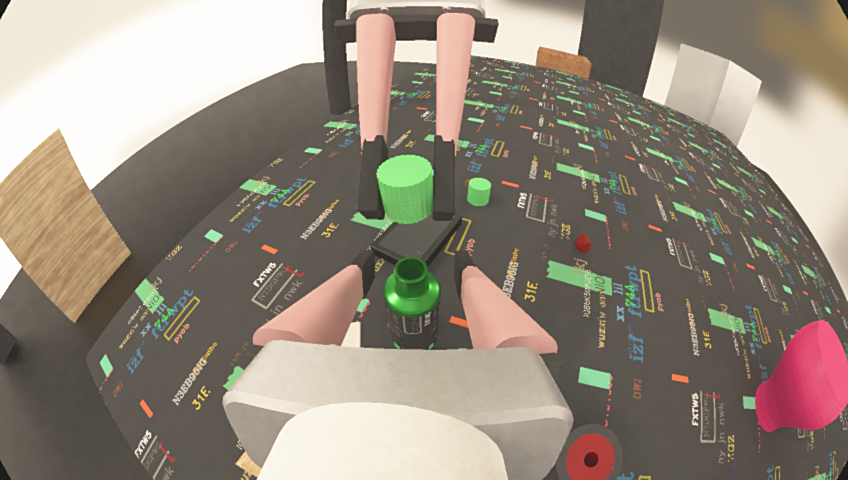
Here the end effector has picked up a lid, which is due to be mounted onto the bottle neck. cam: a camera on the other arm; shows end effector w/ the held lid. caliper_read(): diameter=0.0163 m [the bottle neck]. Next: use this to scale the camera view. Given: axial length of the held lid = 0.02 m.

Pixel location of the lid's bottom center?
(409, 206)
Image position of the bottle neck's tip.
(410, 269)
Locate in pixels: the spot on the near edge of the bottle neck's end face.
(411, 282)
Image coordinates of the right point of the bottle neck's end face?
(427, 268)
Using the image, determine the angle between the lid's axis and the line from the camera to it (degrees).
48.0 degrees
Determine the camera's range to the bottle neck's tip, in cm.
14.4 cm
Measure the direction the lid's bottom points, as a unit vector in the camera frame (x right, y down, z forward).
[0.07, 0.65, 0.75]
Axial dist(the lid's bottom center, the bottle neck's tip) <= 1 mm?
no
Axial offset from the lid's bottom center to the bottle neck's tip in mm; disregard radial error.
30 mm
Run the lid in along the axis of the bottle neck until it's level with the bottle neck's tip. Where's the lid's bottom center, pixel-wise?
(411, 251)
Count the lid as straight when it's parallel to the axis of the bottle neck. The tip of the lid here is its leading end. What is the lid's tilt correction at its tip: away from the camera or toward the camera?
The tip needs 3.8° toward the camera.
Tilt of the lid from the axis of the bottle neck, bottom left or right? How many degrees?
right, 4.2 degrees
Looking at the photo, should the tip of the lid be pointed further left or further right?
It should be pointed further left.
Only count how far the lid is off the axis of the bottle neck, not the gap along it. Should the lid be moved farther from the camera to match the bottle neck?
No
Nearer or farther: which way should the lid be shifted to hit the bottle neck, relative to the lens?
Nearer
